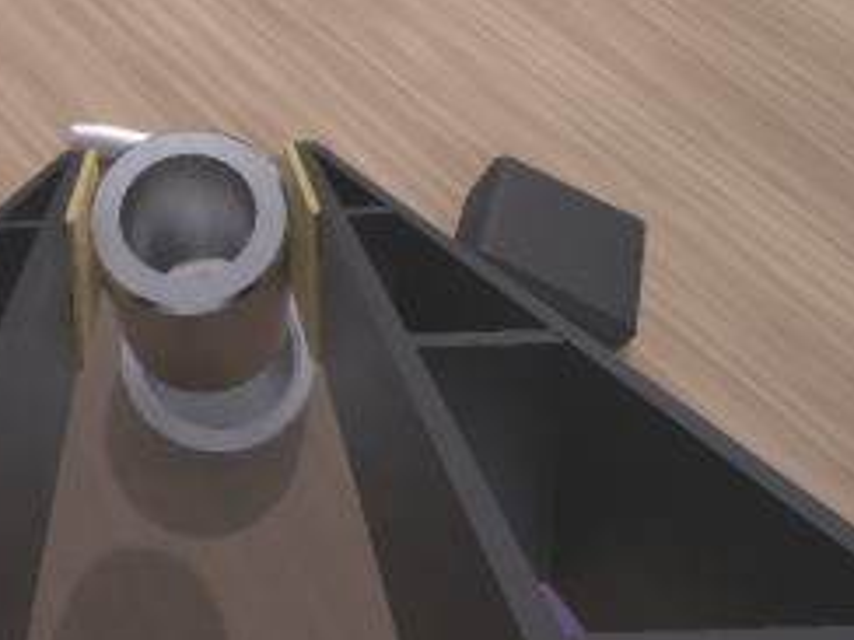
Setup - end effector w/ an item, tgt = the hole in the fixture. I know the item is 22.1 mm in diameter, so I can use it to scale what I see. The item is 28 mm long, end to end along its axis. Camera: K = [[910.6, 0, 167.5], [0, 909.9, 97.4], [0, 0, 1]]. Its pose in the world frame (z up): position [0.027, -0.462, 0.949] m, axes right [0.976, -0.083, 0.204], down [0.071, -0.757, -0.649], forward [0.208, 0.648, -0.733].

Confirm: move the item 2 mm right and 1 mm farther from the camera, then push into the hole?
No. Swing the item's back end 3.3° right, pivoting on its leading end. Then make that move, and guide it straight in.
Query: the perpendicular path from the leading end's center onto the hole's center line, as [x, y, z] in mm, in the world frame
[1.7, 0.4, 0.5]
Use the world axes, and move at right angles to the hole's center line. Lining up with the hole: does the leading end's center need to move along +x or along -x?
+x
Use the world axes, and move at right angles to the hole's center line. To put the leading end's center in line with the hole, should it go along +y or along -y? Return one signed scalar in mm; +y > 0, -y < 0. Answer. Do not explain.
0
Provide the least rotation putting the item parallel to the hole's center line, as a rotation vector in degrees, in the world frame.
[0, 3, 0]
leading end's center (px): (204, 309)
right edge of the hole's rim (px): (295, 349)
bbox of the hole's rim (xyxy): [140, 276, 294, 427]
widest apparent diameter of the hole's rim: 155 px
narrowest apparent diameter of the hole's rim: 150 px
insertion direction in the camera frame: [0.04, 0.57, 0.82]
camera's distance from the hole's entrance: 13.9 cm
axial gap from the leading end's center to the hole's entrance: 17 mm
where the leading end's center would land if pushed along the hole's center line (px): (205, 352)
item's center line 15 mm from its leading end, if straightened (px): (203, 261)
